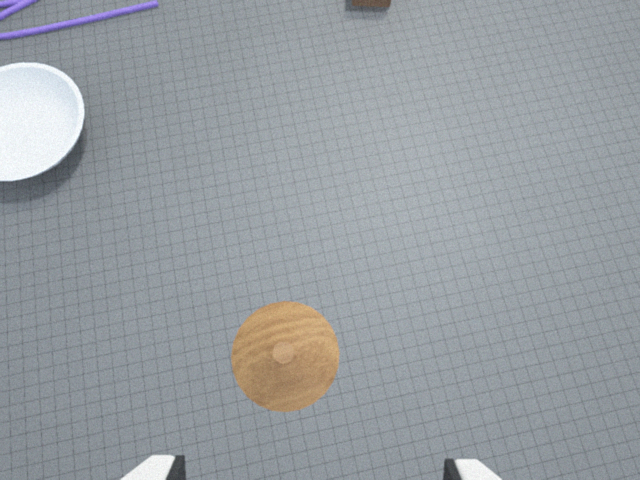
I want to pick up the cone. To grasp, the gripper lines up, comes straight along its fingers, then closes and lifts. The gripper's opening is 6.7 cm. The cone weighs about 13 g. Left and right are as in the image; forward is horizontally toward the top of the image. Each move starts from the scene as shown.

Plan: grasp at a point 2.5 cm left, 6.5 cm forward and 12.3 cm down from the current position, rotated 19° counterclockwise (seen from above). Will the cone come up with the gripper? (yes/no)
no

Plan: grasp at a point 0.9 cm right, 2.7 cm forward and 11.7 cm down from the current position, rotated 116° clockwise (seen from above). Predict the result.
The fingers miss it, and close on air.

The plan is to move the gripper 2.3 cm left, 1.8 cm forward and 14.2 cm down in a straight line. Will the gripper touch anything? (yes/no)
yes
